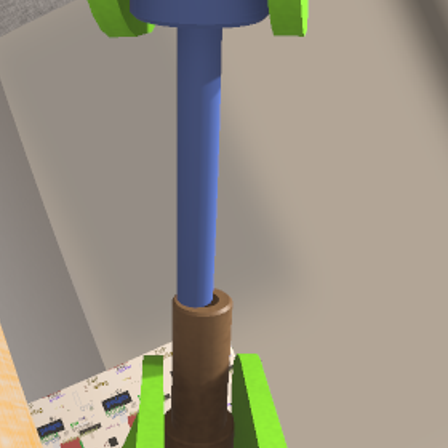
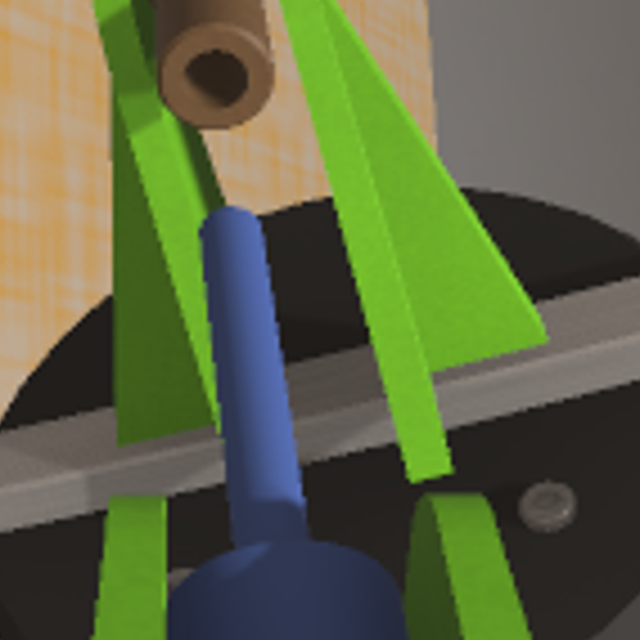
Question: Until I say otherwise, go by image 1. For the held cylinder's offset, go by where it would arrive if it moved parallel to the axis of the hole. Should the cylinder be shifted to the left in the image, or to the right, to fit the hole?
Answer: It should be shifted to the right.
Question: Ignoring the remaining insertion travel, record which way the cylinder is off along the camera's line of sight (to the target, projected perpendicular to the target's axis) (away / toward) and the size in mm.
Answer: Toward, 9.4 mm
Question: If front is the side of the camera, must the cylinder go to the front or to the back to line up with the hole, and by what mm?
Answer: To the back, 9.4 mm.
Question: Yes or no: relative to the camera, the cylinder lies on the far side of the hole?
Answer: No
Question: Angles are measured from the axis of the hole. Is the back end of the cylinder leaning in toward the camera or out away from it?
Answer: toward
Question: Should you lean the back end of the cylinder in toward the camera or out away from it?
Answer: away
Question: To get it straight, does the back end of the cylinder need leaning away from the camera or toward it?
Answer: Away from the camera
